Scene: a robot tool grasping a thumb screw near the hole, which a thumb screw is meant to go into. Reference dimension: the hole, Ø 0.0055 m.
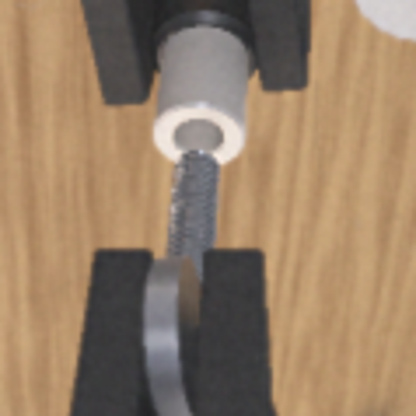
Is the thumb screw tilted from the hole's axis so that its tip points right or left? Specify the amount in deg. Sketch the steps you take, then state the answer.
Tip at (197, 165)
20 mm back along its center line: (184, 323)
If it were straight, that would be at (184, 323)
The difference has a component of 0.0 px left
At about 10.74 px/mm, that's 0.0 / 10.74 = 0.0 mm
Its tail end leans asin(0.0 / 20) = 0° that way
So: 0°

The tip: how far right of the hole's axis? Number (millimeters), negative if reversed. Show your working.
Tip at (197, 165), hole at (199, 138)
Gap along the axis ≈ 5.3 mm
Pushed straight in, it lands at (200, 129)
Its miss has a component of 0.3 px right
Scale that way ≈ 9.17 px/mm
Offset = 0.3 / 9.17 = 0.0 mm
So: 0.0

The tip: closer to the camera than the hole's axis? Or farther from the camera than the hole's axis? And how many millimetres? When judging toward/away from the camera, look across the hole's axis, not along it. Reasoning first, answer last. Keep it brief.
Tip at (197, 165), hole at (199, 138)
Gap along the axis ≈ 5.3 mm
Pushed straight in, it lands at (200, 129)
Its miss has a component of 8.6 px closer to the camera
Scale that way ≈ 6.37 px/mm
Offset = 8.6 / 6.37 = 1.4 mm
So: 1.4 mm closer
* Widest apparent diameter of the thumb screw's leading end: 46 px
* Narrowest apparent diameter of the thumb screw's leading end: 31 px
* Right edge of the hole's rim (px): (224, 140)
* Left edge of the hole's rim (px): (173, 136)
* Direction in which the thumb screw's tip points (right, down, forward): [0.07, -0.68, 0.73]
